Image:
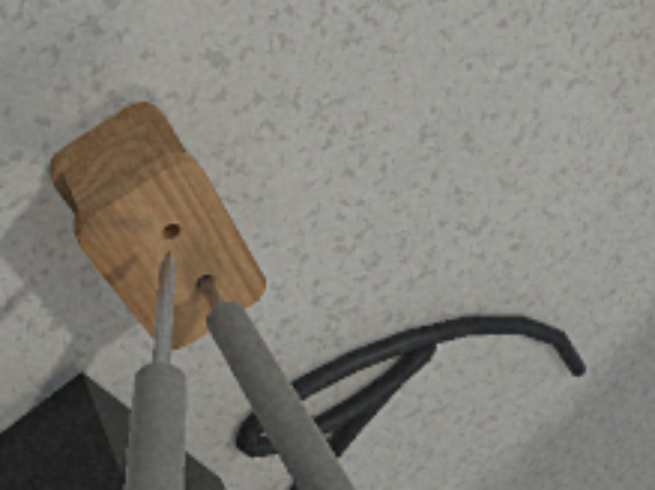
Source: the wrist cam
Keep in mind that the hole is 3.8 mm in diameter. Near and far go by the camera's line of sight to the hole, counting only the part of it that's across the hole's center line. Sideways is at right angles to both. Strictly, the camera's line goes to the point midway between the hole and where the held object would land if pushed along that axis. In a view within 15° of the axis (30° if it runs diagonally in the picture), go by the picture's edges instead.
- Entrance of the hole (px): [171, 232]
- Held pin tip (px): [168, 252]
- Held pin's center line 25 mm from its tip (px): [162, 339]
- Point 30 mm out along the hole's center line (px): [226, 326]
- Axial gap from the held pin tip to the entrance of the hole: 8.0 mm
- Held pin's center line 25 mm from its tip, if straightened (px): [215, 334]
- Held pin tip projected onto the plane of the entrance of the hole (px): [155, 229]

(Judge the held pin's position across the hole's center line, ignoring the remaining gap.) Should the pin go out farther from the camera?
Yes

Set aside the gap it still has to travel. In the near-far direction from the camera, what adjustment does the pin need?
Move it farther from the camera.

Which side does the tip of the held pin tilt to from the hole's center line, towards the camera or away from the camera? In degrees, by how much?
9.1° away

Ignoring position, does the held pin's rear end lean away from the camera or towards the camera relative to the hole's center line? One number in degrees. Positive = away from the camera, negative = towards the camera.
-9.1

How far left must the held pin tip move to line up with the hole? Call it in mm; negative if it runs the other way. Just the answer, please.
-2.5

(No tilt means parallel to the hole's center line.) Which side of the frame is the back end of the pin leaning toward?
Left
